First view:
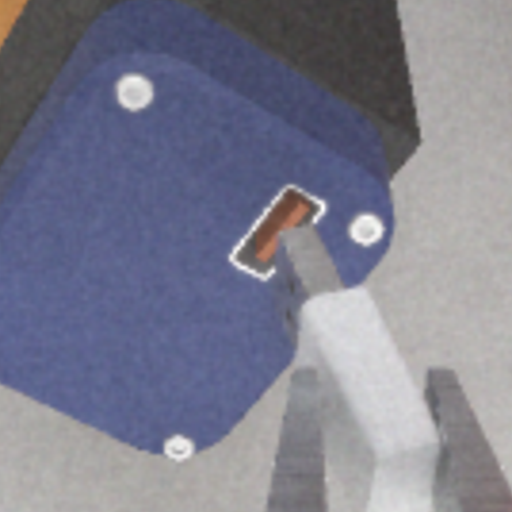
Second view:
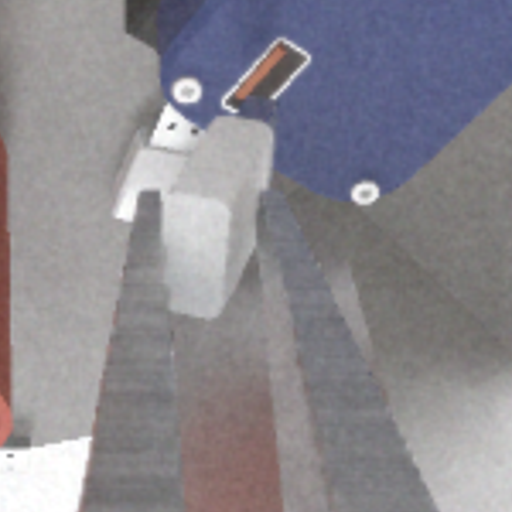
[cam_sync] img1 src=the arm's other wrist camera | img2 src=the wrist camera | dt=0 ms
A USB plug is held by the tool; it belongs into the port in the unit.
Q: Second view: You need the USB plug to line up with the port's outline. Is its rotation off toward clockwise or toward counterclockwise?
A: It's off toward counterclockwise.
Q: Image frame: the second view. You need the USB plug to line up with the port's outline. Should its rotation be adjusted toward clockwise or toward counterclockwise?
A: It should be adjusted toward clockwise.
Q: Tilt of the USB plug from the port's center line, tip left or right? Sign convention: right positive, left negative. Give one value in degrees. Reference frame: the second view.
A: 16
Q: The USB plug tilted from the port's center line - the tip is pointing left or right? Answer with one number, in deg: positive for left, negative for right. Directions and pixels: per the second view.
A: -16
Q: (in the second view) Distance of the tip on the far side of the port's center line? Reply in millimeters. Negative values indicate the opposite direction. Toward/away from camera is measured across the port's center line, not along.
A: 2
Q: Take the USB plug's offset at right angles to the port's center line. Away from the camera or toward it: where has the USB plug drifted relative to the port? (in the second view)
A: Away from it
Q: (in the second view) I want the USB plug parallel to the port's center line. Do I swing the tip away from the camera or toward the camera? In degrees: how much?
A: toward, 16 deg
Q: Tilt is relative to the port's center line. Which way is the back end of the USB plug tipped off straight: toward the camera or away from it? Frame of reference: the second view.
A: The back end is tipped toward the camera.
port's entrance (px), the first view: (276, 233)
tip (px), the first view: (292, 262)
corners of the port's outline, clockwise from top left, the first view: (289, 185), (324, 206), (265, 277), (231, 258)
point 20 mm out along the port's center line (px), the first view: (279, 333)
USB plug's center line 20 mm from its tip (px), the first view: (354, 392)
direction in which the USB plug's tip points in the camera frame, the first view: [-0.32, -0.76, 0.56]
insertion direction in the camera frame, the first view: [0.00, -0.66, 0.75]
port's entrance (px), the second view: (265, 80)
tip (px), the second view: (259, 138)
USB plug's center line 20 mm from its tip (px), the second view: (222, 203)
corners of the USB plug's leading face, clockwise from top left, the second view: (246, 94), (280, 99), (271, 180), (238, 174)
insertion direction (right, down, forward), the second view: [0.00, -0.66, 0.75]
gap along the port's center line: 10 mm
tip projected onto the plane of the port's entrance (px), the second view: (252, 95)
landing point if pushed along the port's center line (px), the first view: (290, 215)
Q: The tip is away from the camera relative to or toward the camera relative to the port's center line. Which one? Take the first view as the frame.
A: toward
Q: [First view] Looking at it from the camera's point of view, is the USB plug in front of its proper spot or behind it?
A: front
